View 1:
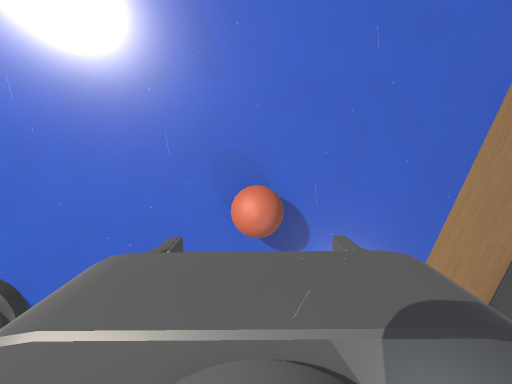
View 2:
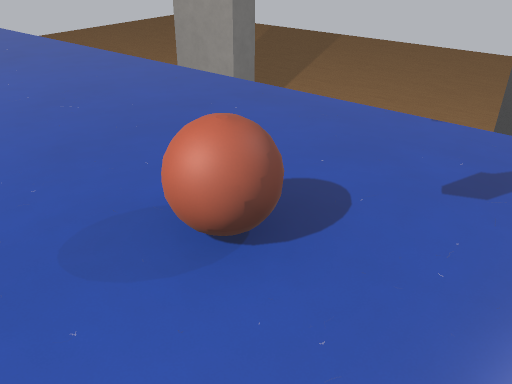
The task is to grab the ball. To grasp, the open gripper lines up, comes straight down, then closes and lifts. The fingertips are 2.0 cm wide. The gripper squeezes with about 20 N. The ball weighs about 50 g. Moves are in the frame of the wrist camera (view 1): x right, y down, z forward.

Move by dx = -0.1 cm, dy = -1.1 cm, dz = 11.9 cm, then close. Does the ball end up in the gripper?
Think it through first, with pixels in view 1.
Open fingertips: (212, 216) and (300, 216)
Their height above the table: 1.3 cm
Way in: clear.
The fingers overlap it by 4.2 cm from their tips.
Width at the pads: 5.4 cm
Once gripped, the pads press on it head-on.
Weight: about 50 g
Center of mass: (257, 211), 0.9 cm horizontally from the middle of where it's gripped
The pads can hold that.
Answer: Yes

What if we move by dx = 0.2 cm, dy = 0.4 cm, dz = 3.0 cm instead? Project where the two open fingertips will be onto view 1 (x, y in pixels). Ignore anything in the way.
(197, 248) and (323, 247)

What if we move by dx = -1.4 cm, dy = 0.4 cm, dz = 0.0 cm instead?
(161, 257) and (309, 256)
